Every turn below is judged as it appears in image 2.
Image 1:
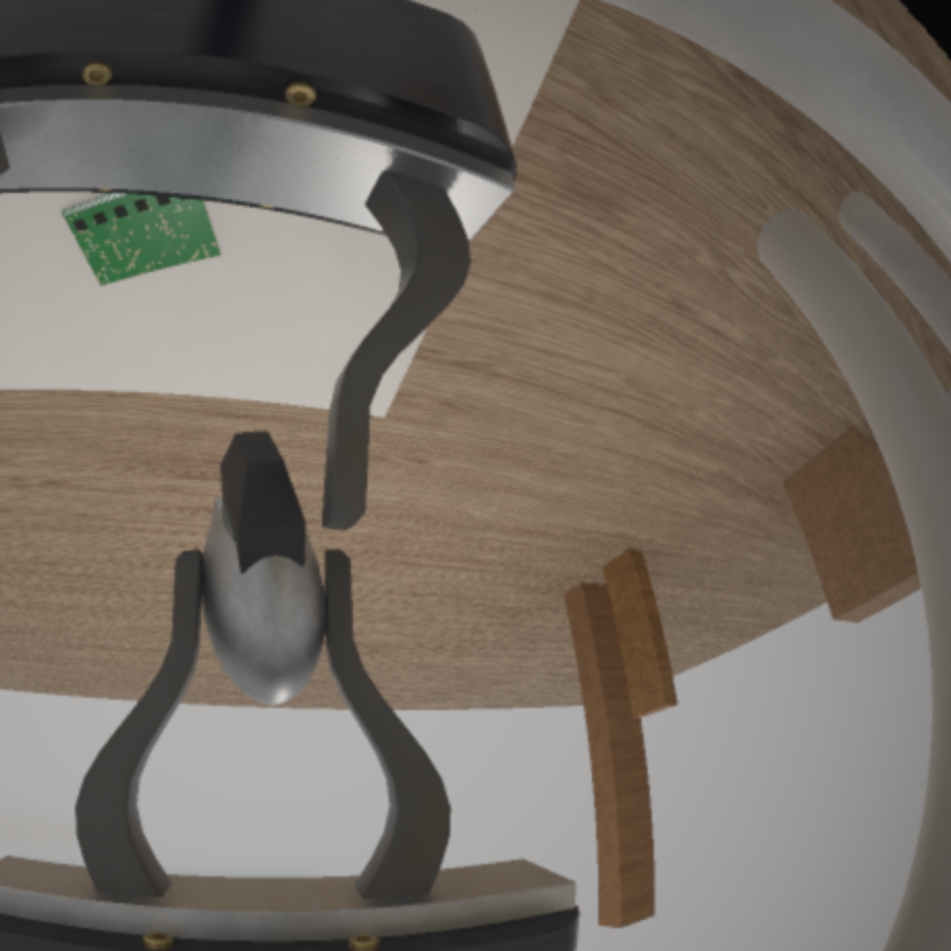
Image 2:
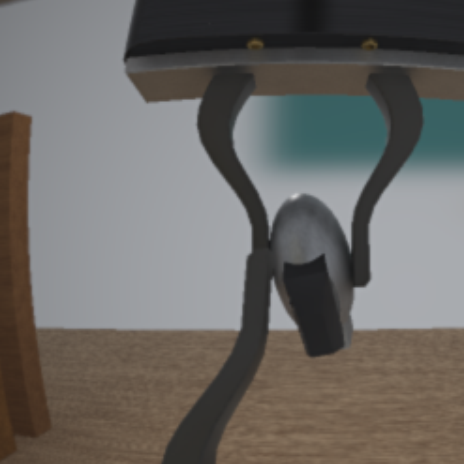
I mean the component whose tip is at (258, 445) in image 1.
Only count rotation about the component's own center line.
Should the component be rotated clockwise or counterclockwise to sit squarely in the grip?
Clockwise
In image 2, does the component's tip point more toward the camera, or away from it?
Toward
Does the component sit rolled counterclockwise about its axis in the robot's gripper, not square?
Yes
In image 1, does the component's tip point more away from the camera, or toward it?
Toward
